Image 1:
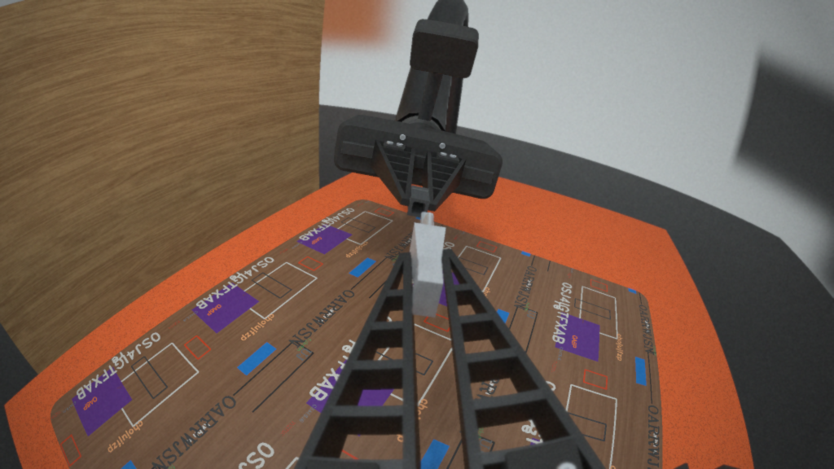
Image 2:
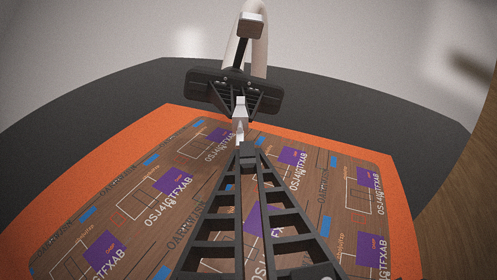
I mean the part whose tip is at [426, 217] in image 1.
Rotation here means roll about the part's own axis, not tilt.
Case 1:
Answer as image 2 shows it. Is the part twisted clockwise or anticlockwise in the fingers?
anticlockwise

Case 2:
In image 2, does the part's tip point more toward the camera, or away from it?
toward
